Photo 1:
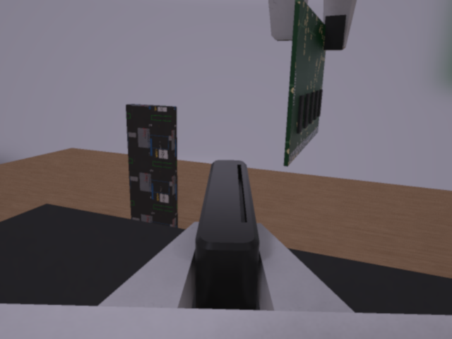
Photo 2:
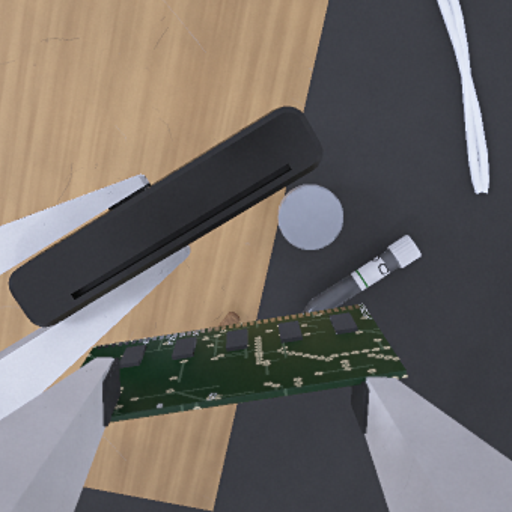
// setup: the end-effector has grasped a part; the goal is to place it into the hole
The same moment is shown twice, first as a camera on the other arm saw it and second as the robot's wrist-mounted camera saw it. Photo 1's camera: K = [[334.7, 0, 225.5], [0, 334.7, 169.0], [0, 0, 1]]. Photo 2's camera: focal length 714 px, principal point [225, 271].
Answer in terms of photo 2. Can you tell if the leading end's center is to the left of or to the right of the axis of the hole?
right
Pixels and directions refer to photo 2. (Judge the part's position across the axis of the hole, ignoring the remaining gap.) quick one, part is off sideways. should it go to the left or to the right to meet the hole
to the left
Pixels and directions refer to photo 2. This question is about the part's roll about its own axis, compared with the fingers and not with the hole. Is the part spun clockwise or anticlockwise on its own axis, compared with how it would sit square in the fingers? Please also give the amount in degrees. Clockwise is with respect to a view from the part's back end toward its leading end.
anticlockwise, 11°
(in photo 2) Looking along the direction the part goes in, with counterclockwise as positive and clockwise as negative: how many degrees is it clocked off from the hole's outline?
-21°
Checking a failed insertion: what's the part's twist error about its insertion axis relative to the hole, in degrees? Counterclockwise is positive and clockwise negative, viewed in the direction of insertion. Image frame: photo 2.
-21°
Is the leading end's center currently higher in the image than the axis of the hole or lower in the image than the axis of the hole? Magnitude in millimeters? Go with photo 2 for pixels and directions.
lower, 23.9 mm
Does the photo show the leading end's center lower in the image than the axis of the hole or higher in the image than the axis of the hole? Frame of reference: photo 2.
lower
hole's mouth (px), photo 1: [241, 186]
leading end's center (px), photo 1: [304, 145]
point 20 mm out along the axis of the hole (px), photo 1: [242, 144]
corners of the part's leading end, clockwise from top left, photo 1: [314, 132], [317, 133], [289, 165], [284, 165]
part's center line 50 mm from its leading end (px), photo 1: [314, 27]
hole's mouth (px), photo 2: [178, 233]
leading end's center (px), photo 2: [227, 327]
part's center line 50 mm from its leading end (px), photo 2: [223, 394]
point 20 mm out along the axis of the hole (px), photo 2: [172, 245]
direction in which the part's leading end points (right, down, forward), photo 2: [0.02, -0.21, 0.98]
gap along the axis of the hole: 20.1 mm
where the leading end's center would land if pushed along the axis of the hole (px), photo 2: [228, 308]
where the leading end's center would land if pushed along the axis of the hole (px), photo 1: [301, 187]
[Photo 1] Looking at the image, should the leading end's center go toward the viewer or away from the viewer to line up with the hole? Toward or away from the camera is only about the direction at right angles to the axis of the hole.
toward
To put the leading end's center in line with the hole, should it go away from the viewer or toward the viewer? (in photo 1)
toward
